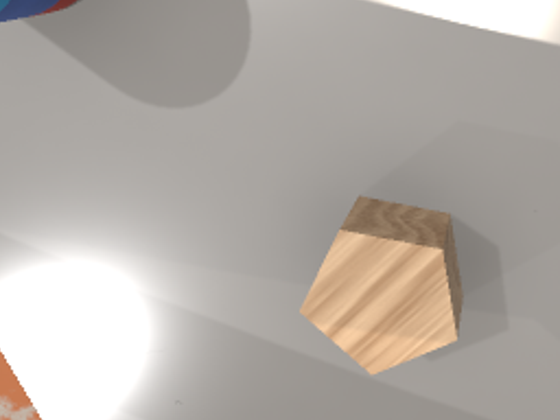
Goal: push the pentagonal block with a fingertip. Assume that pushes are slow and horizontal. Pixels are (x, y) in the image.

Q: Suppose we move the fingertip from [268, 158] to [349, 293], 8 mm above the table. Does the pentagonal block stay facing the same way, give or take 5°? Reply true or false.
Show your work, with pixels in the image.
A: In the image, it goes mostly down.
The center of mass is at [389, 281]. Projected to the push's height, it's at [393, 269].
The push's line passes left of the center of mass.
Pushing down, left of the center of mass, turns it counterclockwise.
Answer: false
